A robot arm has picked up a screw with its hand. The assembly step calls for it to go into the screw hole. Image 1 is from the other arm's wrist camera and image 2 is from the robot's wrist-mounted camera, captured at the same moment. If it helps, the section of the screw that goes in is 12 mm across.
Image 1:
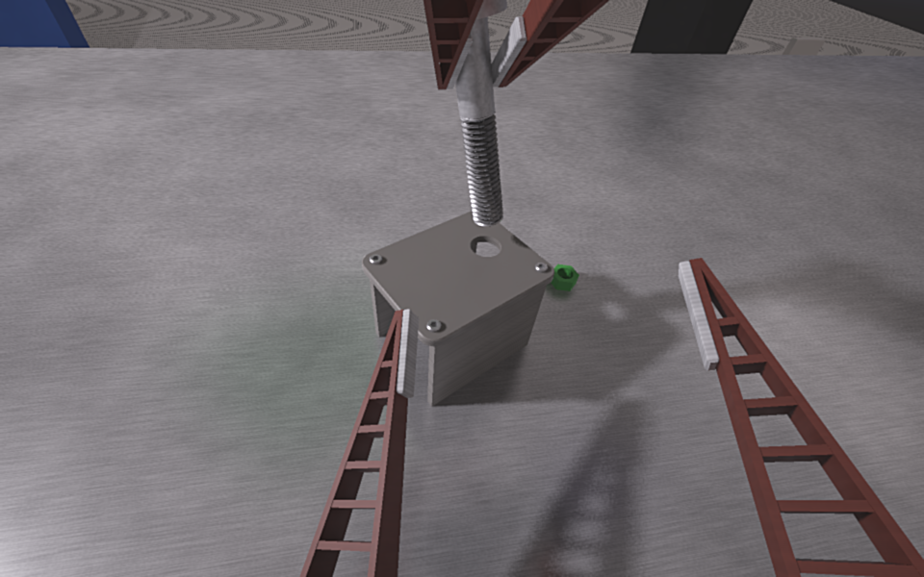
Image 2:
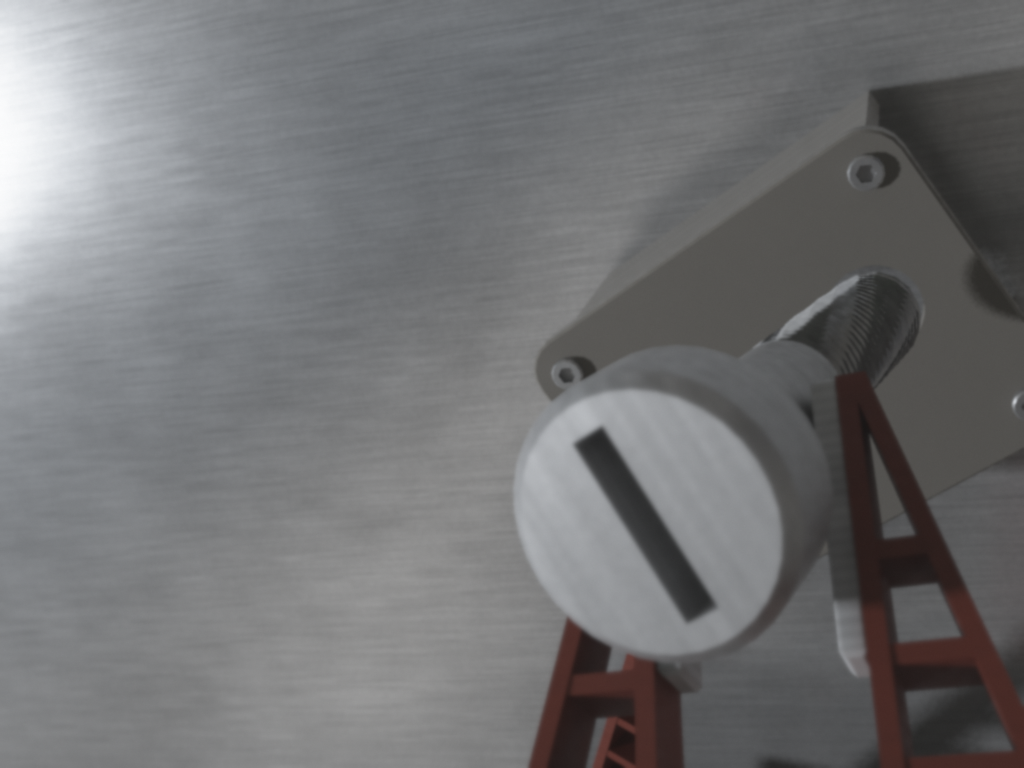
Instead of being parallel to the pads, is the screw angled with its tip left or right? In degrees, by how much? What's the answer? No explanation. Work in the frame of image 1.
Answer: Right, 10 degrees

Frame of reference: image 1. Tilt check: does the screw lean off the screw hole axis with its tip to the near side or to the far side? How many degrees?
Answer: Near side, 4 degrees

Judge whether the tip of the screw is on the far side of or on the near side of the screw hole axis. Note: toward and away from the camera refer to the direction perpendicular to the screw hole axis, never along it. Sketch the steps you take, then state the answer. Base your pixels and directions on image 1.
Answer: Image 1: tip at [488, 218], screw hole at [485, 246]
Image 2: tip at [873, 317], screw hole at [874, 311]
Let g be the gap along the axis, d the offset away from image 1's camera, and s the offset to the right in image 1
s ≈ -0.6 mm
In image 1 it looks 10.7 mm out along the axis: 0.76 g + 0.65 d = 10.7
In image 2 it looks 0.8 mm out along the axis: 0.29 g - 0.94 d + 0.18 s = 0.8
Solving: g = 11.8 mm, d = 2.7 mm
Answer: Far side
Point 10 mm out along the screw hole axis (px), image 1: [488, 226]
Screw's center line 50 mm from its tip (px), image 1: [474, 82]
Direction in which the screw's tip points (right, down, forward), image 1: [0.14, 0.74, 0.65]
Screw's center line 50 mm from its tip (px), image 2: [757, 423]
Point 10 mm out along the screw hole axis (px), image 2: [874, 334]
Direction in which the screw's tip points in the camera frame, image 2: [0.46, -0.24, 0.85]
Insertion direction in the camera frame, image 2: [0.27, -0.35, 0.90]
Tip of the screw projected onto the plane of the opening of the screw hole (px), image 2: [874, 291]
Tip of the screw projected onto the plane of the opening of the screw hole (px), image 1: [485, 241]

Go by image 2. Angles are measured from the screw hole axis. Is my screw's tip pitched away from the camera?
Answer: Yes.

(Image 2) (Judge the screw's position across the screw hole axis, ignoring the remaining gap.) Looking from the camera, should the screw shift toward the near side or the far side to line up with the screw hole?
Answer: Far side

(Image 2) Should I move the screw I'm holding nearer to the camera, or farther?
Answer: I should move it farther.
